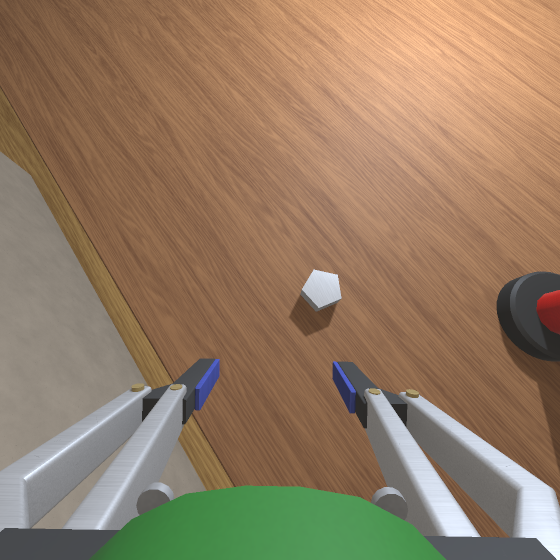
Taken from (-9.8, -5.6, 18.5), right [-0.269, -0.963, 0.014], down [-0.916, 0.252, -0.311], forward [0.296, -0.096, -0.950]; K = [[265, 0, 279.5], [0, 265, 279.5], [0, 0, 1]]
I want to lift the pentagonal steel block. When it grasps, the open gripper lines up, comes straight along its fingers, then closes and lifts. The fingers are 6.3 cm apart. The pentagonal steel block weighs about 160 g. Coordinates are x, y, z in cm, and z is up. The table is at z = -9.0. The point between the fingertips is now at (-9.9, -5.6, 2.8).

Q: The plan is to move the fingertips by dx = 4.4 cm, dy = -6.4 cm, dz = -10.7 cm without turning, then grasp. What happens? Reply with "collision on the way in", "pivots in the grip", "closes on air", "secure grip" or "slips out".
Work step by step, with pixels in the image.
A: Open fingertips: (294, 304) and (356, 306)
Their height above the table: 1.2 cm
Way in: clear.
The fingers overlap it by 0.8 cm from their tips.
They meet a corner or a slope.
That's too steep for friction to hold.
Answer: slips out

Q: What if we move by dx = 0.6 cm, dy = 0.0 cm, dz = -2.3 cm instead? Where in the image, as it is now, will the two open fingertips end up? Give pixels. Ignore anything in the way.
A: (225, 358) and (322, 360)

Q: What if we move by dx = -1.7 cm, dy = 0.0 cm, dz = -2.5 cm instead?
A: (233, 395) and (333, 397)

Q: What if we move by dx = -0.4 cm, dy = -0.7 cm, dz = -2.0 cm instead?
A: (239, 370) and (339, 372)

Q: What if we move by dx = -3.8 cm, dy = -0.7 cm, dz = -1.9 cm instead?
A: (250, 429) and (357, 431)
